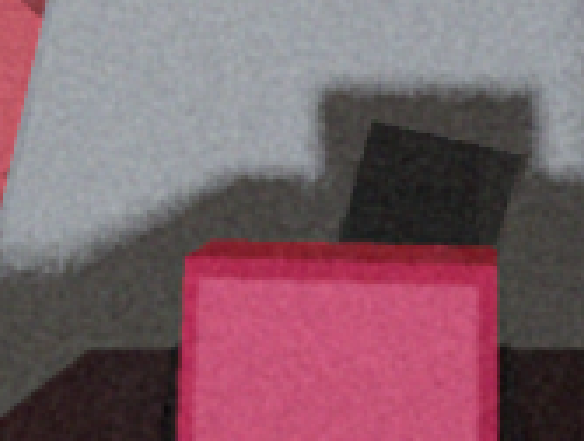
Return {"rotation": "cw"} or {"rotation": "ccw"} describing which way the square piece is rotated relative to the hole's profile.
{"rotation": "ccw"}
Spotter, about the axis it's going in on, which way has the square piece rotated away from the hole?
Counterclockwise
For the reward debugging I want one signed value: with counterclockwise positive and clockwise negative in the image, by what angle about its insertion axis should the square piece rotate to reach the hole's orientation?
-13.7°
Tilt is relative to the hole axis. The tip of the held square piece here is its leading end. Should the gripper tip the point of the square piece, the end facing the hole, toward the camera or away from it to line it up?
Toward the camera
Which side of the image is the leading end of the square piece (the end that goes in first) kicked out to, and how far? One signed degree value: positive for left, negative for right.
-3.0°
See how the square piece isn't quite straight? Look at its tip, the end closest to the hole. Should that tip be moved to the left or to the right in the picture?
Left
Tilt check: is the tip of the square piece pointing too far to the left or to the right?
right
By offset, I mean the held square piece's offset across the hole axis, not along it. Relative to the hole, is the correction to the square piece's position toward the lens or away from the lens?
Away from the lens
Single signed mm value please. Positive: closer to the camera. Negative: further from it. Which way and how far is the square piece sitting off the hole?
1.8
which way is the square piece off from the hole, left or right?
left
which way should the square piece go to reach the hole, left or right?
right
